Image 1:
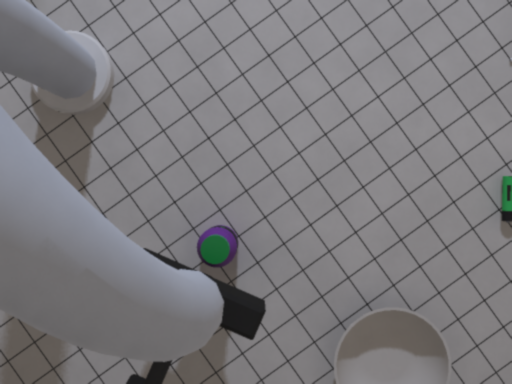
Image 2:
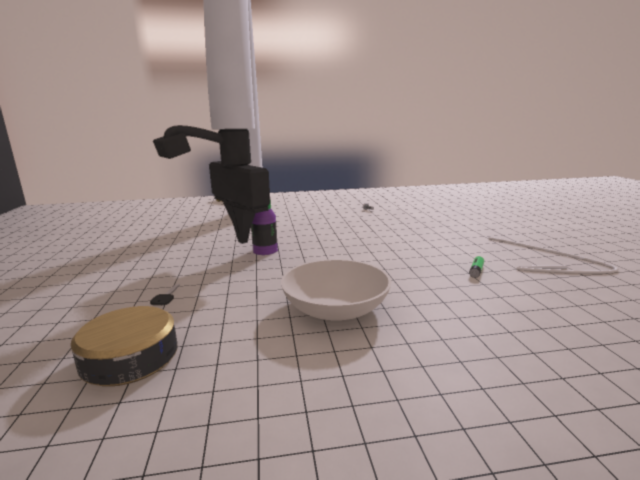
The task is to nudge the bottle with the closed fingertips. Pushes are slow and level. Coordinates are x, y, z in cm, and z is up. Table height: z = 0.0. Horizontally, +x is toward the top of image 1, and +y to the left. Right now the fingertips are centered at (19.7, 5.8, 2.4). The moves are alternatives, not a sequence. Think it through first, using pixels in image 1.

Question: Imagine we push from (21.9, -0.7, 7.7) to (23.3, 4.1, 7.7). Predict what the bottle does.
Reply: Center of mass: (218, 245)
Path: (265, 263) to (217, 249)
The push is 7.7 cm up, and the edge of the base is 2.0 cm past the center of mass.
Tipping takes table friction over about 0.3, and most tables have more.
Answer: It starts to tip over.

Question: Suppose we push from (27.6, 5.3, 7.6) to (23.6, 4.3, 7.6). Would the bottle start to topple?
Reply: Center of mass: (218, 245)
Path: (205, 206) to (214, 246)
The push is 7.6 cm up, and the edge of the base is 2.0 cm past the center of mass.
Tipping takes table friction over about 0.3, and most tables have more.
Answer: Yes.

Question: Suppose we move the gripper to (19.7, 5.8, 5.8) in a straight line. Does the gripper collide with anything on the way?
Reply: Path of the gripper's tip: (204, 278) to (201, 282)
Height above the table: 2.4 cm to 5.8 cm
Nothing is in the way.
Answer: No
